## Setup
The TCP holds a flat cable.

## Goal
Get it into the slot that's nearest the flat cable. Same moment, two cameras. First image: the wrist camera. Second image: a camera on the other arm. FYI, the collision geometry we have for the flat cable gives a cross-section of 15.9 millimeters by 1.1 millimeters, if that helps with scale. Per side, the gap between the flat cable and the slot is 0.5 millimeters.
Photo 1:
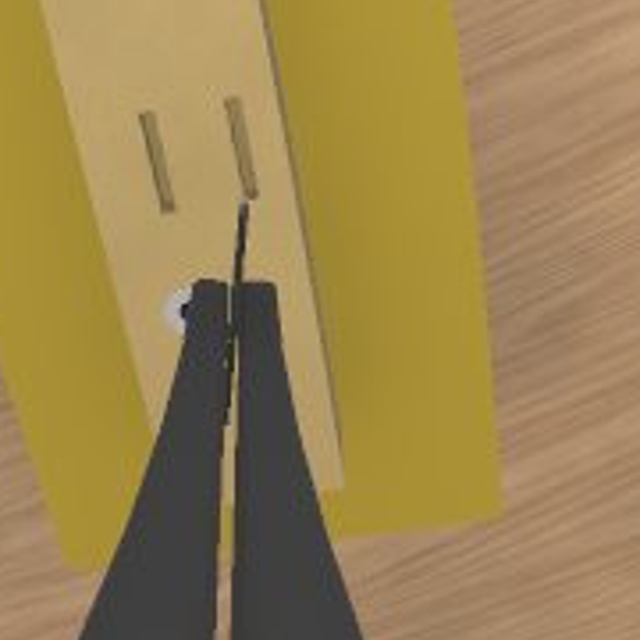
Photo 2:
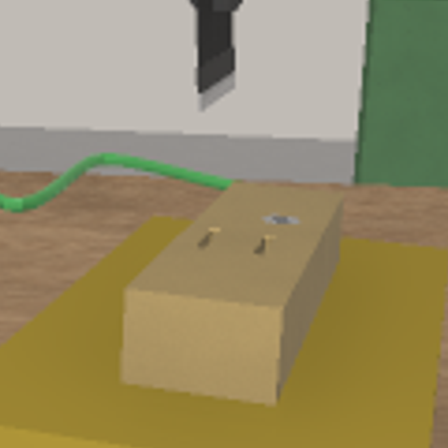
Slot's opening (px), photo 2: (207, 238)
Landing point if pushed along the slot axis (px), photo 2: (207, 238)
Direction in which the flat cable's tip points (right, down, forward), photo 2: [0.05, 0.92, 0.39]
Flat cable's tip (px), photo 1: (238, 256)
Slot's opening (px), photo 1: (242, 150)
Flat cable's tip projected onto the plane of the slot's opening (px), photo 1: (241, 150)
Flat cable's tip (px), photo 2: (216, 99)
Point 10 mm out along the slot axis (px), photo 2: (210, 195)
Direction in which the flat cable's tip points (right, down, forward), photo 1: [0.07, -0.31, 0.95]
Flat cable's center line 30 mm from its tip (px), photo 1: (233, 336)
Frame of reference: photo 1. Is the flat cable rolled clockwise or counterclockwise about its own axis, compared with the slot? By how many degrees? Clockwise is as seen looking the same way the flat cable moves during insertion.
Clockwise, 15°
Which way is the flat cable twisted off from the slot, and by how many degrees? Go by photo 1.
Clockwise, 15°
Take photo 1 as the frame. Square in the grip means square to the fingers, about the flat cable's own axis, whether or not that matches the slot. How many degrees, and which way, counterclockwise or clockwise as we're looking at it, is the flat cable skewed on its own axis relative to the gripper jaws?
4 degrees clockwise
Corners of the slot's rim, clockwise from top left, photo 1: (224, 100), (238, 98), (258, 199), (245, 201)
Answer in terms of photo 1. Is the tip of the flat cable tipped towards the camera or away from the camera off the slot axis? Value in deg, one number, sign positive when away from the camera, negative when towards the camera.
13
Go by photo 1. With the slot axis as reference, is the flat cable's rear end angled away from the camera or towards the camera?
Towards
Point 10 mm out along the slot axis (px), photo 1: (241, 181)
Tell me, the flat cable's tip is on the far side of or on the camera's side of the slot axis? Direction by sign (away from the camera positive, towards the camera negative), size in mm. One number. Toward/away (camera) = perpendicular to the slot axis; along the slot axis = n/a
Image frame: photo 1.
0
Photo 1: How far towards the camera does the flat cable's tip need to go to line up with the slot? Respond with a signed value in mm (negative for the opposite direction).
0
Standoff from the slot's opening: 32 mm
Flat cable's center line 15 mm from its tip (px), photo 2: (215, 34)
